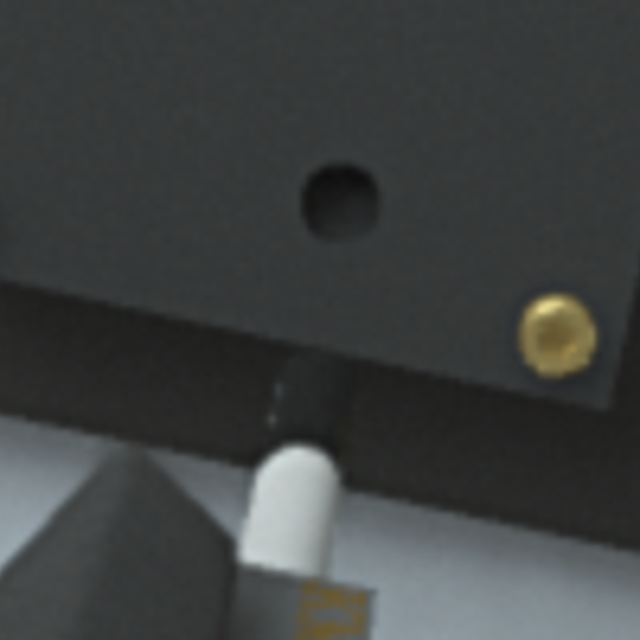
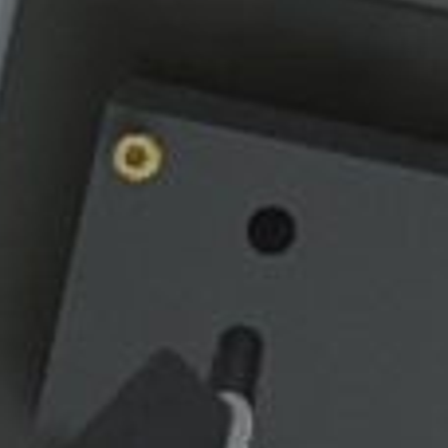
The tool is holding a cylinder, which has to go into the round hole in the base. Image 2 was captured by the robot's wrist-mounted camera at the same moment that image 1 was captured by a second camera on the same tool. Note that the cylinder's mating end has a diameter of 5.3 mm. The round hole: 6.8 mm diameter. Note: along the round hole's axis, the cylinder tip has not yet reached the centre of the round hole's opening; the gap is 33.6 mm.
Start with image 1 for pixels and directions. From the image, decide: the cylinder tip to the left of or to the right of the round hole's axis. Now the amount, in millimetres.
0.6 mm right
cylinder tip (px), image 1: (317,386)
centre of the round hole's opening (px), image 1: (340,203)
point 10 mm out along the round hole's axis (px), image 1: (332,250)
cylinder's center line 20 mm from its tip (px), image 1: (290,537)
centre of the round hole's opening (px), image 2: (271,230)
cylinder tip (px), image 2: (240,348)
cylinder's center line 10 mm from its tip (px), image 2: (230,395)
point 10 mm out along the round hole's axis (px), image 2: (264,261)
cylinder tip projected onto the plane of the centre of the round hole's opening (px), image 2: (266,230)
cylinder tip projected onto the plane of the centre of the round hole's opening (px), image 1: (348,204)
